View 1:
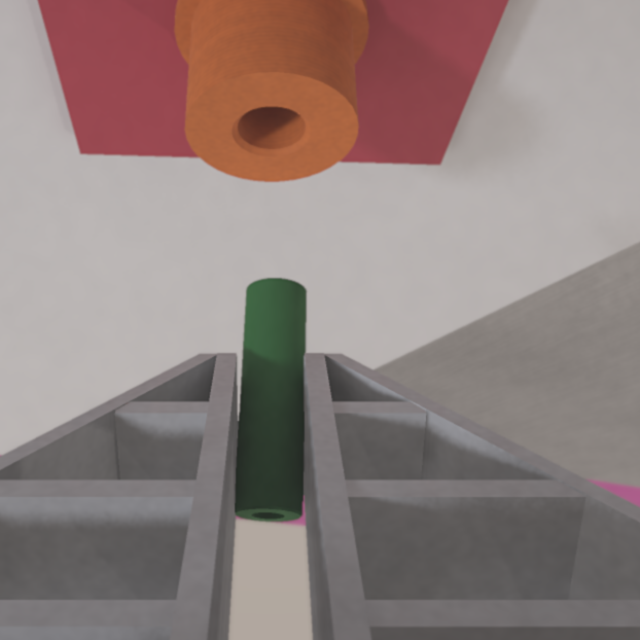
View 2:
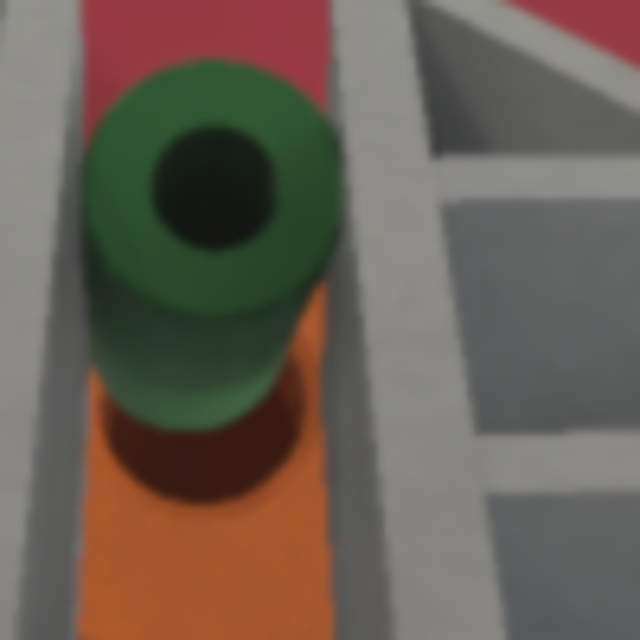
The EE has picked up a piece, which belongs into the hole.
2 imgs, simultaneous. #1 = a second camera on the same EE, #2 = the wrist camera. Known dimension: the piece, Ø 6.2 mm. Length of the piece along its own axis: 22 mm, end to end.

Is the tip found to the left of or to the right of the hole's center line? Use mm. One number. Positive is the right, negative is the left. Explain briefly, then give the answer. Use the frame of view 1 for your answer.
Tip at [276, 291], hole at [271, 132]
Gap along the axis ≈ 20.5 mm
Pushed straight in, it lands at [275, 130]
Its miss has a component of 4.2 px to the right
Scale that way ≈ 8.82 px/mm
Offset = 4.2 / 8.82 = 0.5 mm
=> 0.5
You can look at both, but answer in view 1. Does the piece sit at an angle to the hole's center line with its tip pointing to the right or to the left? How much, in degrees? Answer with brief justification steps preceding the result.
Tip at [276, 291]
20 mm back along its center line: [268, 491]
If it were straight, that would be at [277, 492]
The difference has a component of 8.3 px to the left
At about 11.21 px/mm, that's 8.3 / 11.21 = 0.7 mm
Its back end leans asin(0.7 / 20) = 2° that way, so its tip points to the right
=> 2° right
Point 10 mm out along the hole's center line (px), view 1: [271, 206]
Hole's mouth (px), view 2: [201, 400]
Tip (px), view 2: [185, 328]
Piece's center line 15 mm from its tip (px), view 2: [203, 242]
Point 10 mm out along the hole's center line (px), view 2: [201, 363]
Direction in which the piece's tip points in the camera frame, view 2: [-0.04, 0.35, 0.94]
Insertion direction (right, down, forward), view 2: [0.00, 0.36, 0.93]
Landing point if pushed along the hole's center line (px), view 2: [189, 412]
